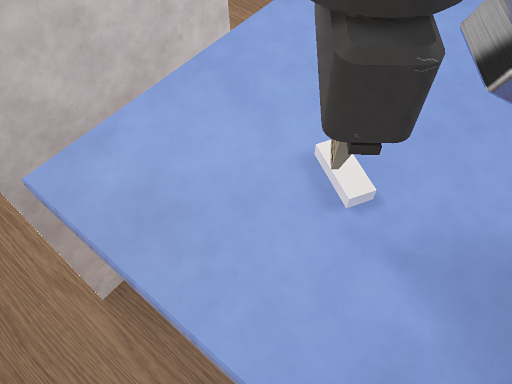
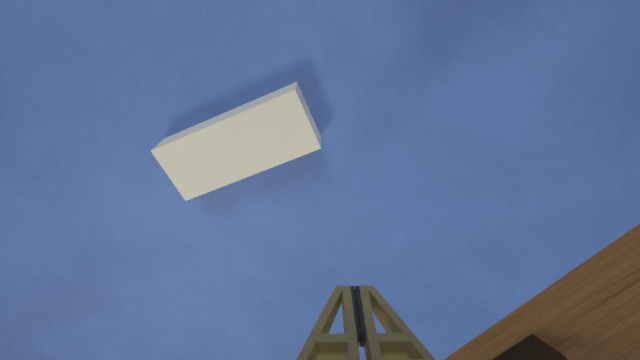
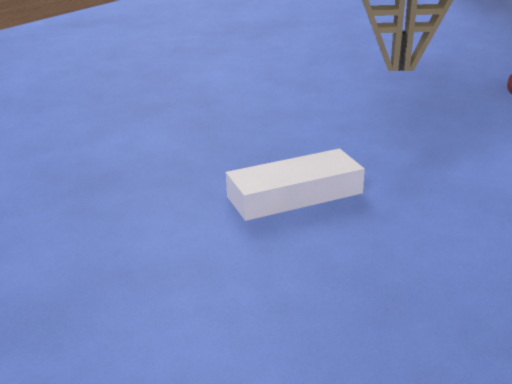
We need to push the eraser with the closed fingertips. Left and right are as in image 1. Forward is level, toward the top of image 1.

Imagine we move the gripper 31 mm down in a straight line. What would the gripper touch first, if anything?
Nothing
